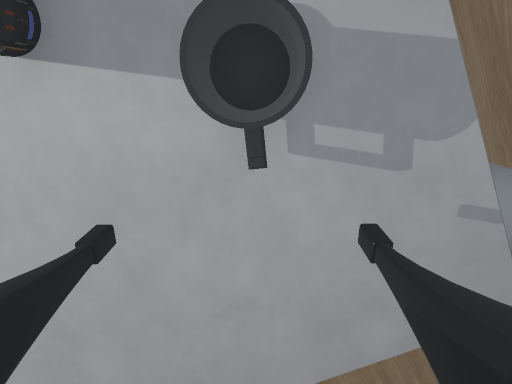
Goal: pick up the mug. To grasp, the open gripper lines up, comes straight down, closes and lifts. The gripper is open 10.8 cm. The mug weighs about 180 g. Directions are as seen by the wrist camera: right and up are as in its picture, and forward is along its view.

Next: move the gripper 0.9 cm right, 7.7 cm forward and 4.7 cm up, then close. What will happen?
It's held firmly, and lifts cleanly.

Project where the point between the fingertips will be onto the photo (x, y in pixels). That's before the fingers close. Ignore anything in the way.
[256, 151]

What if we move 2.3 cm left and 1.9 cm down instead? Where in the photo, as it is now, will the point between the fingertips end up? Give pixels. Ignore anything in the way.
[184, 277]

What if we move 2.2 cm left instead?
[186, 233]
